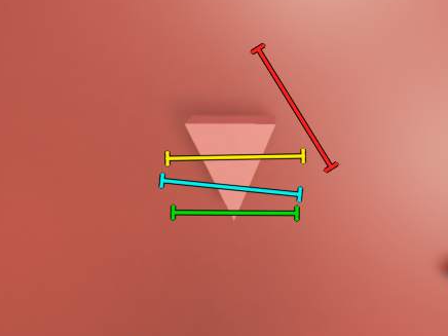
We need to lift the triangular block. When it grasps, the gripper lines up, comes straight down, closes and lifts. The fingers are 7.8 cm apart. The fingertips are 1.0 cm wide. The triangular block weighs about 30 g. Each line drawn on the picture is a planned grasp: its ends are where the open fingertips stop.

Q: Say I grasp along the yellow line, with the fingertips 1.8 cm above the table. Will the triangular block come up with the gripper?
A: Yes
